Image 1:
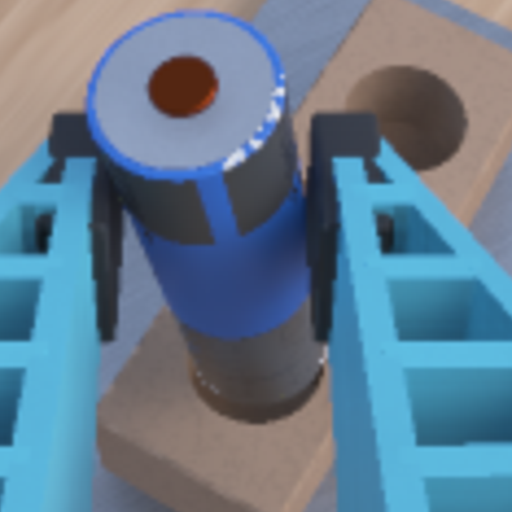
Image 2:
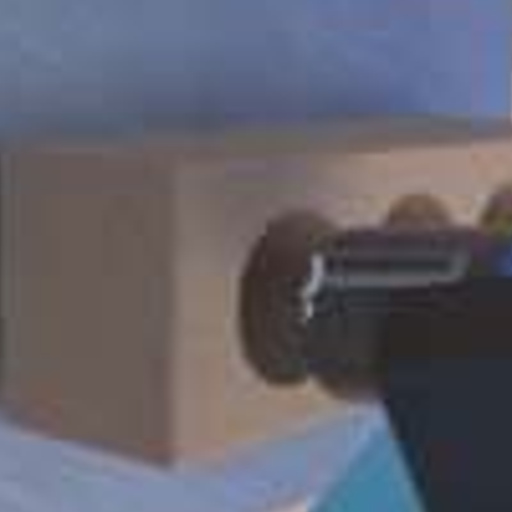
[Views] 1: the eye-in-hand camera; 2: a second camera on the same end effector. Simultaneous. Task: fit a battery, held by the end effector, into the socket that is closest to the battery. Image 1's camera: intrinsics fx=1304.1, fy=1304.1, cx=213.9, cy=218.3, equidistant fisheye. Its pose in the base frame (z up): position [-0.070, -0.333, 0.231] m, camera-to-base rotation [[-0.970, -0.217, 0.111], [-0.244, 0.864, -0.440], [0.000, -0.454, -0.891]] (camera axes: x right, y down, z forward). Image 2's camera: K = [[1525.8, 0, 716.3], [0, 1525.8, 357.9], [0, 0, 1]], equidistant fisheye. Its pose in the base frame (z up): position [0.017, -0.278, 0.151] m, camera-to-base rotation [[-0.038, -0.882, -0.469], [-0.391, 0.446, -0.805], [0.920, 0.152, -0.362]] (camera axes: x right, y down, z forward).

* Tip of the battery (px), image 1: (259, 340)
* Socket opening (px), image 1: (255, 358)
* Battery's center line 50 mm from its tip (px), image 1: (211, 182)
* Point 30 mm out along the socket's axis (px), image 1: (261, 279)
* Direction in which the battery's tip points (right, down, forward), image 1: [0.14, 0.45, 0.88]
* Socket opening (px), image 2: (295, 298)
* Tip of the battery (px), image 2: (356, 315)
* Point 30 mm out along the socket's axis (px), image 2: (507, 333)
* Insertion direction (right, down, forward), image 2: [-0.92, -0.15, 0.36]
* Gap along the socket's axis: 9.8 mm
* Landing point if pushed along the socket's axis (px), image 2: (292, 304)
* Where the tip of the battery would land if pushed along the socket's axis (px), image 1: (257, 363)

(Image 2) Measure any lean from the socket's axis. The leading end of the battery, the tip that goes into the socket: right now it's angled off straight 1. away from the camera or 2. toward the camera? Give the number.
1

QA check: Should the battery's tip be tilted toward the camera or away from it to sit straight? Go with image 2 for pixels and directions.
The tip should be tilted 6° toward the camera.

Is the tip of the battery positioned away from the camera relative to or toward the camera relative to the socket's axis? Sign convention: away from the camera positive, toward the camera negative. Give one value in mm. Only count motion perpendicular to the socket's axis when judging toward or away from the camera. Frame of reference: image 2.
-0.4
